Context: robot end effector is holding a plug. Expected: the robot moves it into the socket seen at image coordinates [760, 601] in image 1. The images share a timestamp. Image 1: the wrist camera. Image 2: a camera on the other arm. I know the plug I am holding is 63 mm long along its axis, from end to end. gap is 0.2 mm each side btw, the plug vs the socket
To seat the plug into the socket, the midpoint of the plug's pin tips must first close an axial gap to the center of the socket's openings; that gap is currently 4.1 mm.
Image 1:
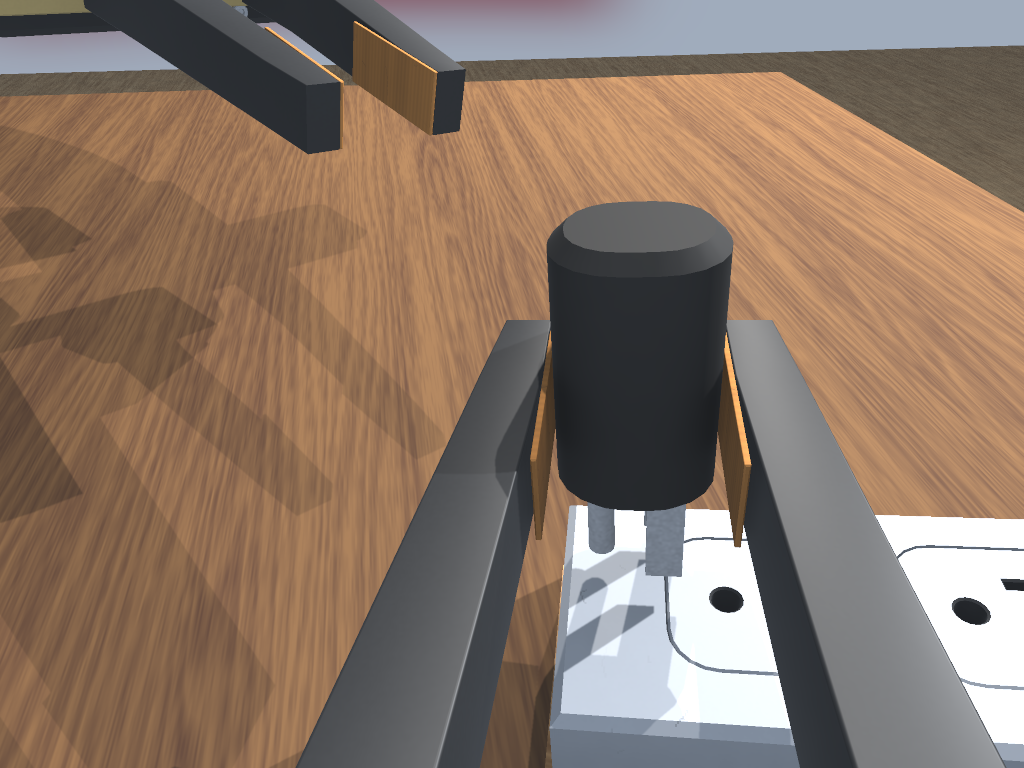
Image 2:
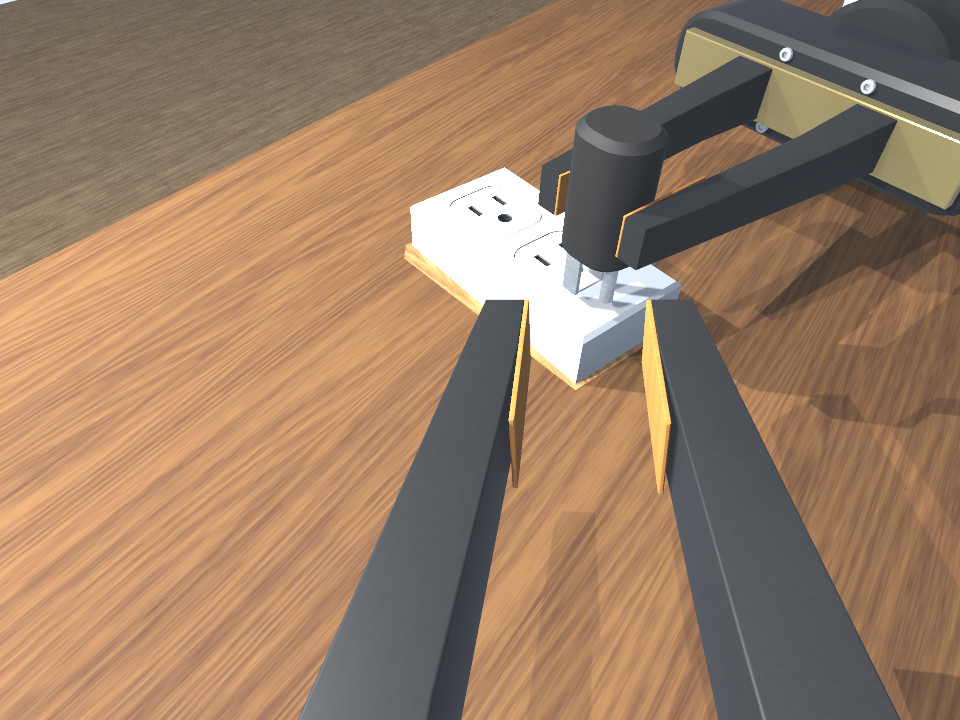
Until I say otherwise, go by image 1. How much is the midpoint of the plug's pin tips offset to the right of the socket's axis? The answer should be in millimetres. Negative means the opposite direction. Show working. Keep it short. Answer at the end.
Leading end at (633, 547), socket at (760, 601)
Gap along the axis ≈ 4.1 mm
Pushed straight in, it lands at (633, 563)
Its miss has a component of 129.9 px left
Scale that way ≈ 5.69 px/mm
Offset = 129.9 / 5.69 = 22.8 mm
So: -22.8
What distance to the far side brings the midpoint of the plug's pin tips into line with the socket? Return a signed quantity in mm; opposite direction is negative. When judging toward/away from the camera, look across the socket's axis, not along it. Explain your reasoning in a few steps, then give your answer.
Image 1: leading end at (633, 547), socket at (760, 601)
Image 2: leading end at (593, 291), socket at (564, 260)
Let g be the gap along the axis, d the offset away from image 1's camera, and s the offset to the right in image 1
s ≈ -22.8 mm
In image 1 it looks 4.4 mm out along the axis: 0.67 g + 0.74 d + 0.08 s = 4.4
In image 2 it looks -9.1 mm out along the axis: 0.79 g - 0.4 d + 0.46 s = -9.1
Solving: g = 4.1 mm, d = 4.7 mm
So: -4.7
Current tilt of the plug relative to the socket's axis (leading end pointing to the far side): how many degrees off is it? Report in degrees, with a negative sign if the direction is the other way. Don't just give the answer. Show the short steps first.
Leading end at (633, 547)
50 mm back along its center line: (637, 306)
If it were straight, that would be at (639, 309)
The difference has a component of 2.7 px to the far side
At about 3.29 px/mm, that's 2.7 / 3.29 = 0.8 mm
Its tail end leans asin(0.8 / 50) = 1° that way, so its leading end points to the near side
So: -1
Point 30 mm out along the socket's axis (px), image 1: (780, 469)
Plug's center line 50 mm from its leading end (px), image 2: (615, 164)
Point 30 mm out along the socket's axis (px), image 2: (574, 191)
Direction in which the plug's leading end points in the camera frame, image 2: [-0.01, 0.69, 0.73]
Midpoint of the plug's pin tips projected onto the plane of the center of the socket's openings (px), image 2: (591, 299)
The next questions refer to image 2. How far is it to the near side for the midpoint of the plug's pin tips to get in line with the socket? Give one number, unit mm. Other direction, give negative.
-20.0
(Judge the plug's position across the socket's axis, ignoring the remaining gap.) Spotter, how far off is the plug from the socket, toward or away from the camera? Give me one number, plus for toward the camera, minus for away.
+20.0 mm
